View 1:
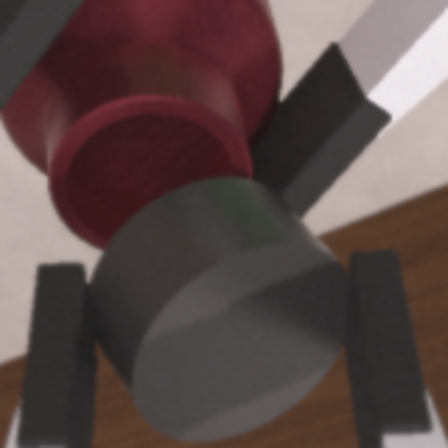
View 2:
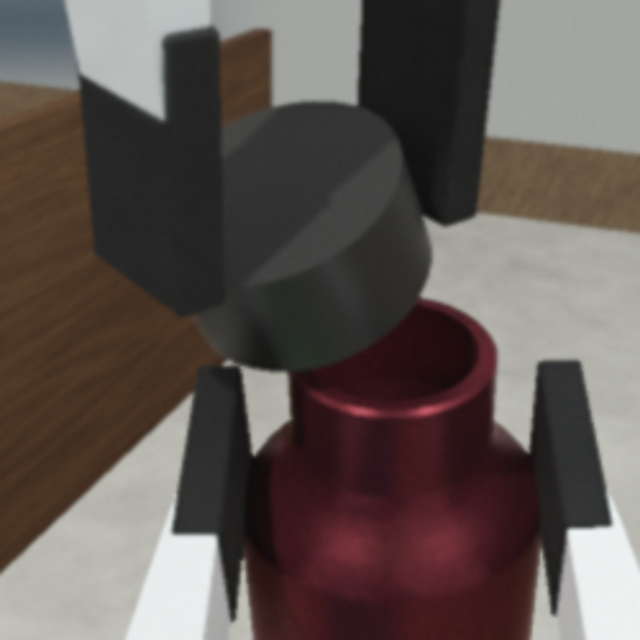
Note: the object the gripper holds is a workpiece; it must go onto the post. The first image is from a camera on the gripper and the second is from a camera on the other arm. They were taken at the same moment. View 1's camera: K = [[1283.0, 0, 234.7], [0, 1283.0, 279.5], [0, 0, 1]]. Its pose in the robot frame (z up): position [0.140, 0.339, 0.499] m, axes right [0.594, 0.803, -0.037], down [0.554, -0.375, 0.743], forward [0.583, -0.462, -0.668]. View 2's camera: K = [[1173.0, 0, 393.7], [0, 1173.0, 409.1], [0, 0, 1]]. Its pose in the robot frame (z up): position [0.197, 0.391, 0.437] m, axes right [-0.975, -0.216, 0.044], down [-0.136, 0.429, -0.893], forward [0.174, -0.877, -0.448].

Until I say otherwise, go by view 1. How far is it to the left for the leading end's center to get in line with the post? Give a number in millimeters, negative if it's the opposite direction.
4.0
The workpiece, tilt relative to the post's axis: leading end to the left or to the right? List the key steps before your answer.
Leading end at [194, 276]
10 mm back along its center line: [228, 322]
If it were straight, that would be at [201, 328]
The difference has a component of 27.6 px to the right
At about 7.92 px/mm, that's 27.6 / 7.92 = 3.5 mm
Its back end leans asin(3.5 / 10) = 20° that way, so its leading end points to the left
Answer: Left
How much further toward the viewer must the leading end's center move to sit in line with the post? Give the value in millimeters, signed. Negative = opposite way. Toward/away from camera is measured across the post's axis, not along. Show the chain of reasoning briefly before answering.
View 1: leading end at [194, 276], post at [151, 183]
View 2: leading end at [313, 277], post at [392, 349]
Let g be the gap along the axis, d the offset away from view 1's camera, and s the offset to the right in view 1
s ≈ 4.0 mm
In view 1 it looks 12.7 mm out along the axis: 0.6 g + 0.8 d - 0.02 s = 12.7
In view 2 it looks -9.9 mm across the axis (right is positive): -0.7 d - 0.71 s = -9.9
Solving: g = 7.9 mm, d = 10.1 mm
Answer: 10.1
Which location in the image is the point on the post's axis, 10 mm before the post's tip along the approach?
[156, 231]
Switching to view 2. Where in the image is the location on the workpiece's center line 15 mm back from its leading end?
[272, 188]
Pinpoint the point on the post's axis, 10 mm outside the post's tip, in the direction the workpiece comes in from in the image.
[392, 281]
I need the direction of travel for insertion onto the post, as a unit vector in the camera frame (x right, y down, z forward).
[0.00, 0.79, 0.61]
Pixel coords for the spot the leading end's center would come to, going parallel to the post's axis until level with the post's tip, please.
[315, 329]
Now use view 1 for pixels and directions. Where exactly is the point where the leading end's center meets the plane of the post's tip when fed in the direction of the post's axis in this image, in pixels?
[188, 238]
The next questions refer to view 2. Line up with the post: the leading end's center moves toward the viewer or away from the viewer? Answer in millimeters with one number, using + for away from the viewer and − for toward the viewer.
-4.8
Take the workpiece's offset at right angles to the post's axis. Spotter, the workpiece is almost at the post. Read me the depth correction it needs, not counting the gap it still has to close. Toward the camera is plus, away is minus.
+4.8 mm
